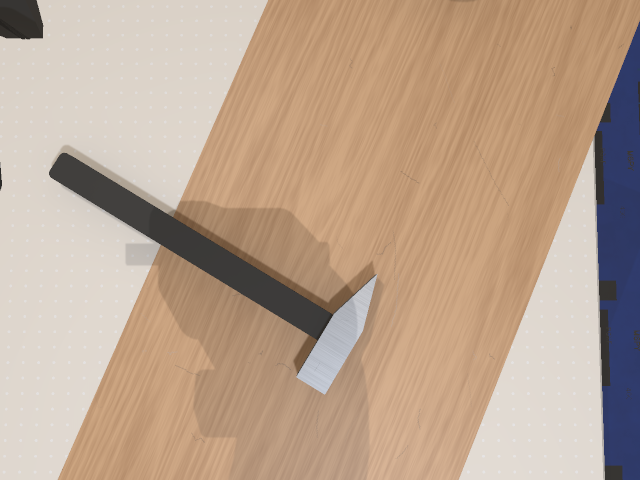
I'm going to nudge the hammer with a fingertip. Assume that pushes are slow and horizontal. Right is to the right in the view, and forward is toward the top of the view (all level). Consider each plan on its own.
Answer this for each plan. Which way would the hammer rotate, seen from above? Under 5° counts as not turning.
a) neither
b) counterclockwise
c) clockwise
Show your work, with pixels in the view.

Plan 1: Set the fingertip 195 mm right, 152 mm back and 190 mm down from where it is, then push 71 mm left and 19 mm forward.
Center of mass: [316, 326]
Path: [417, 352] to [314, 324]
The line of the push goes through the center of mass.
That leaves almost no lever to turn it.
Answer: a

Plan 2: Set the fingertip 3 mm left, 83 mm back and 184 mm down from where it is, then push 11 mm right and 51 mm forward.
Center of mass: [316, 326]
Path: [128, 251] to [145, 177]
Looking along the push, its line passes 136 mm left of the center of mass.
Pushing on the left turns it clockwise.
Answer: c

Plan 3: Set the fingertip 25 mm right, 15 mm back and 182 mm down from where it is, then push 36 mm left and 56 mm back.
Center of mass: [316, 326]
Path: [170, 153] to [116, 233]
Looking along the push, its line passes 149 mm right of the center of mass.
Pushing on the right turns it counterclockwise.
Answer: b

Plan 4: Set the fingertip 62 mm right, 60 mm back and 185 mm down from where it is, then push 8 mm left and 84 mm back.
Center of mass: [316, 326]
Path: [225, 217] to [212, 341]
Looking along the push, its line passes 69 mm right of the center of mass.
Pushing on the right turns it counterclockwise.
Answer: b

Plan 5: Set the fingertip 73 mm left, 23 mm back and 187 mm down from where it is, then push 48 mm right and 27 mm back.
Center of mass: [316, 326]
Path: [32, 164] to [100, 203]
The line of the push goes through the center of mass.
That leaves almost no lever to turn it.
Answer: a
